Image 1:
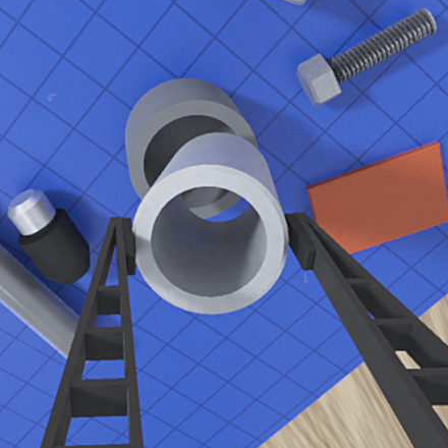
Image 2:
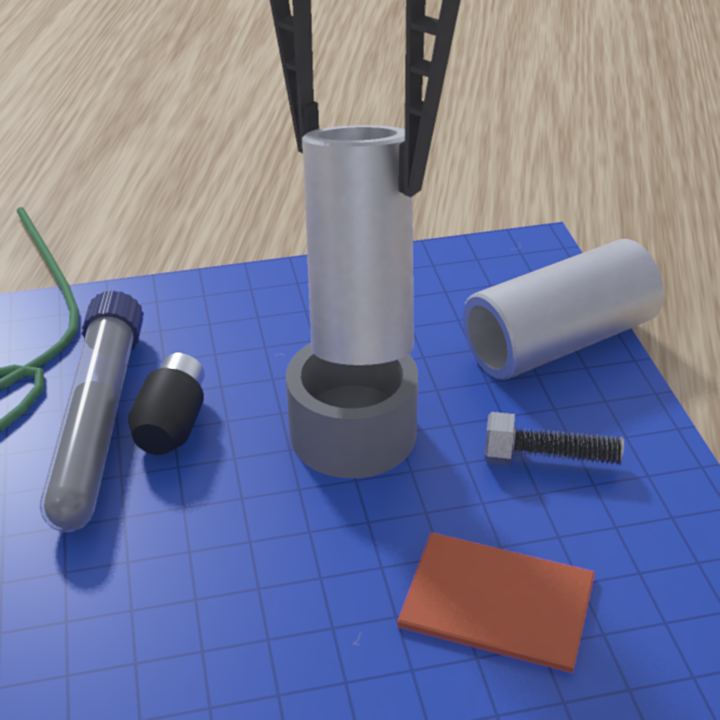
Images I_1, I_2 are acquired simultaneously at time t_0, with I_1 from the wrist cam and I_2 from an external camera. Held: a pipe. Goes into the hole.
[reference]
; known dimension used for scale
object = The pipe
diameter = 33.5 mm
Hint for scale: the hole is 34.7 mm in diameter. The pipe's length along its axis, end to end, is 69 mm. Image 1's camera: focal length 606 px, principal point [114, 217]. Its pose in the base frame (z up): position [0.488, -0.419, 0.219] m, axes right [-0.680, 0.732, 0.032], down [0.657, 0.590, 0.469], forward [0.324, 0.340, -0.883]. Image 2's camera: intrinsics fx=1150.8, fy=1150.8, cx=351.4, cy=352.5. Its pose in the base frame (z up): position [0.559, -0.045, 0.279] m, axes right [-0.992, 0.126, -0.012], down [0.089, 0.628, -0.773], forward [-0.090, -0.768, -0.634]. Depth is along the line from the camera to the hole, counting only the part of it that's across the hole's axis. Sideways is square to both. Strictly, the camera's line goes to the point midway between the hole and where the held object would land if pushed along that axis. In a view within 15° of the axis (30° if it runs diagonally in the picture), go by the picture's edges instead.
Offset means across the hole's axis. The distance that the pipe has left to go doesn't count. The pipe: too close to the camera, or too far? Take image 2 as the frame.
Too close
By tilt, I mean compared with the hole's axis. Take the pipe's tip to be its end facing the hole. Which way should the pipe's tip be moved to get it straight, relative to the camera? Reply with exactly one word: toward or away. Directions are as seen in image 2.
away
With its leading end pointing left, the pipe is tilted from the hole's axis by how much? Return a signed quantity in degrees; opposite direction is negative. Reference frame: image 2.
-1
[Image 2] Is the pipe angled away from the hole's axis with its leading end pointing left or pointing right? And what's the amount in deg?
Right, 1 deg
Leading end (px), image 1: [217, 184]
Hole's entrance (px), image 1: [193, 163]
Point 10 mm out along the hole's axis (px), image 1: [198, 175]
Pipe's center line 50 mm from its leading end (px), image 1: [211, 221]
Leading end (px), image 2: [362, 346]
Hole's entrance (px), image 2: [351, 374]
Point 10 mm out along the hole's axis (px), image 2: [351, 351]
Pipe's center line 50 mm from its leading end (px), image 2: [358, 195]
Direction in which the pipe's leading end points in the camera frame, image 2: [0.03, 0.94, 0.34]
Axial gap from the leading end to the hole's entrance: 15 mm
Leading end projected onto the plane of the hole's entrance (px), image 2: [362, 382]
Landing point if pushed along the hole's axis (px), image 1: [209, 165]
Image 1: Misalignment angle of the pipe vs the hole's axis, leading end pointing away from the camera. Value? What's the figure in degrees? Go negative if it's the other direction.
18
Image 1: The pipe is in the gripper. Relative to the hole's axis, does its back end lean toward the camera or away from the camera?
Toward
